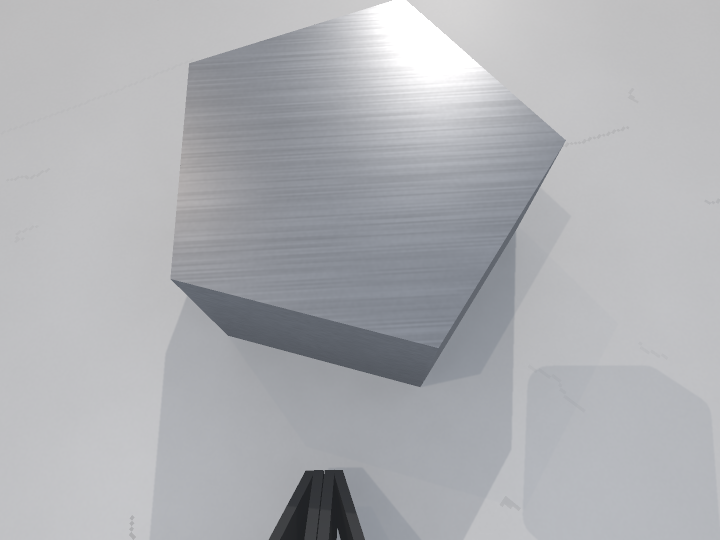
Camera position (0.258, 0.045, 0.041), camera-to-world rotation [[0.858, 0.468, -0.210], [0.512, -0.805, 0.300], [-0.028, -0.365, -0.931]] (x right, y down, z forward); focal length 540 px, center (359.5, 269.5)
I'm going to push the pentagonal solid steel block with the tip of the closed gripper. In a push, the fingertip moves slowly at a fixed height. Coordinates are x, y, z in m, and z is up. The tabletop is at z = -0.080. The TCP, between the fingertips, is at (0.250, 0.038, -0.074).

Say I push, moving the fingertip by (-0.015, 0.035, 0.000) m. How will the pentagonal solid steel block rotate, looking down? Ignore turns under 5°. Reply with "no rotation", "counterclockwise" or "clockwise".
no rotation

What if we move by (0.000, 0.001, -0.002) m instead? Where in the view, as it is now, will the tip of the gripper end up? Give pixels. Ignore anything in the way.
(328, 493)
